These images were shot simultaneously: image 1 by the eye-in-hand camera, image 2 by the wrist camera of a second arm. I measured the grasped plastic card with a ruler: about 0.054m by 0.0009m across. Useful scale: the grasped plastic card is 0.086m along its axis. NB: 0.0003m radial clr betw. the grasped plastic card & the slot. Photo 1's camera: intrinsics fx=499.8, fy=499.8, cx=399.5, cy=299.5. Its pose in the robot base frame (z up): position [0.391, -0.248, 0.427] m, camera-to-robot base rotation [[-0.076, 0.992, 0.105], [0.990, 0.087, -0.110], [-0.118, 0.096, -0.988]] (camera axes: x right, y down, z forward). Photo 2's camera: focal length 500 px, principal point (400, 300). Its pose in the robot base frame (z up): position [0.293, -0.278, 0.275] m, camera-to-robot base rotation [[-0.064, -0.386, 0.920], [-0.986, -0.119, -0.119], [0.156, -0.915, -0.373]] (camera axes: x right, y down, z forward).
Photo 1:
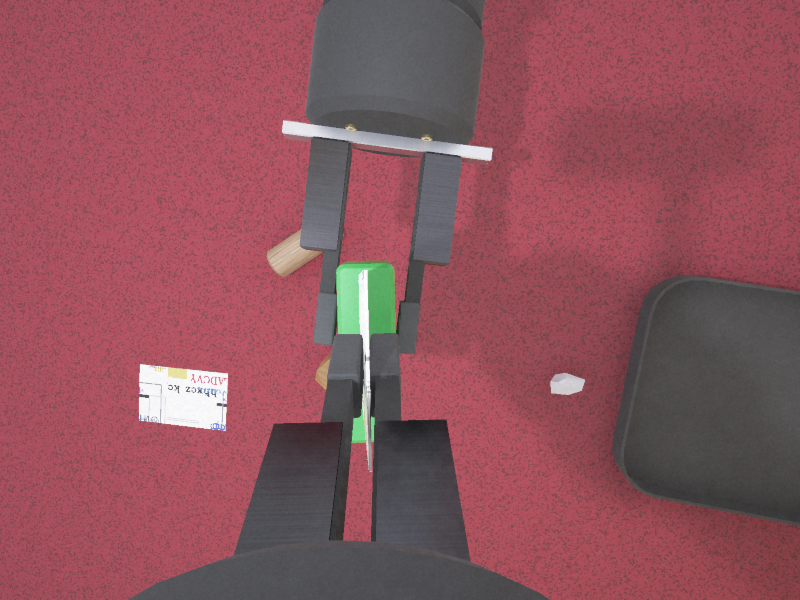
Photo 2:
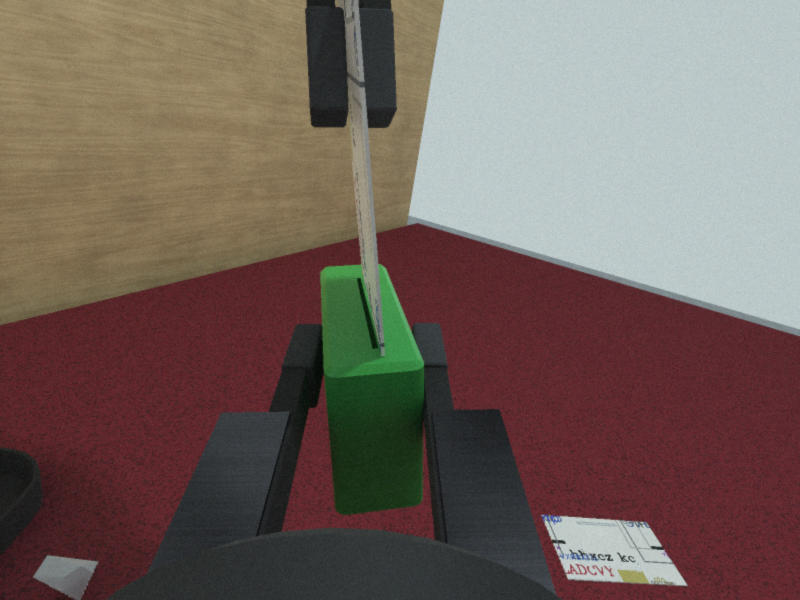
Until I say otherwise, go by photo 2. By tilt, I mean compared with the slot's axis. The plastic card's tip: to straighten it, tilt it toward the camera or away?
Toward, by 4.6°.
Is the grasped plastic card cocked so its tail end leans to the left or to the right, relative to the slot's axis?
Left
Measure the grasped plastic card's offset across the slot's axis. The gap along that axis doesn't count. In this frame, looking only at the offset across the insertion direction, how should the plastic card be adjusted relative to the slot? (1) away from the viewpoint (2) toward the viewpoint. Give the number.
1
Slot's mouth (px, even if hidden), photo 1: (364, 348)
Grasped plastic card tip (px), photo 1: (361, 337)
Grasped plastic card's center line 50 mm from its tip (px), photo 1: (364, 353)
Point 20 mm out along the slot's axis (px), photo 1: (363, 358)
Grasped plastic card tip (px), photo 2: (371, 307)
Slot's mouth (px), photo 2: (365, 307)
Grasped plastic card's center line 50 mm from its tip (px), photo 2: (357, 136)
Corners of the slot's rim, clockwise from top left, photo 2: (356, 278), (360, 278), (378, 347), (372, 347)
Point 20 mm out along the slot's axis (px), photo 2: (363, 246)
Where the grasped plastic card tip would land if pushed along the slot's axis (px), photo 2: (372, 314)
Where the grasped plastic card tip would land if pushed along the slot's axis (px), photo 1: (361, 336)
